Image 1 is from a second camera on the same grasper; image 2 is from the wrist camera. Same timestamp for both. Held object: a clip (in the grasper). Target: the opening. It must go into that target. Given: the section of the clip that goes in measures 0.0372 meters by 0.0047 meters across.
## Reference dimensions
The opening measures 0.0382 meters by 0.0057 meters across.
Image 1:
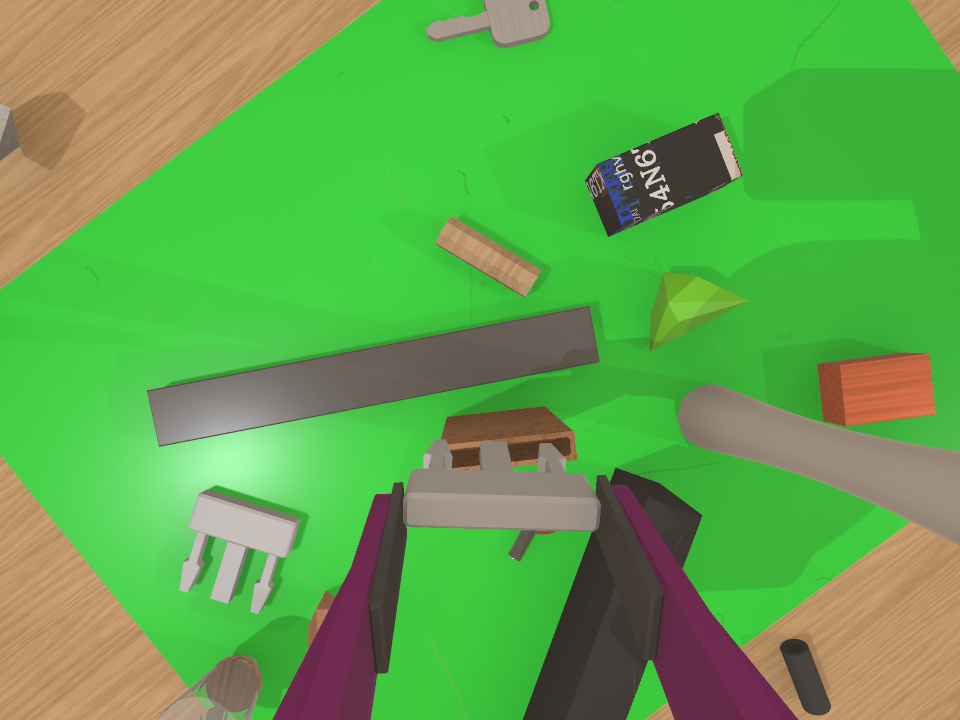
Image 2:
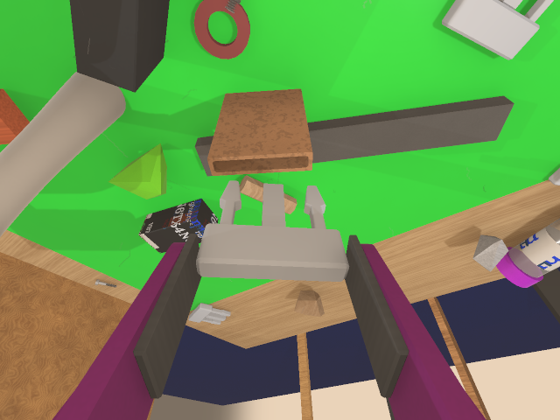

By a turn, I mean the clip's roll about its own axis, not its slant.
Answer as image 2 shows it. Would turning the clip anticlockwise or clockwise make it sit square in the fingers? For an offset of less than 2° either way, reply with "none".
anticlockwise
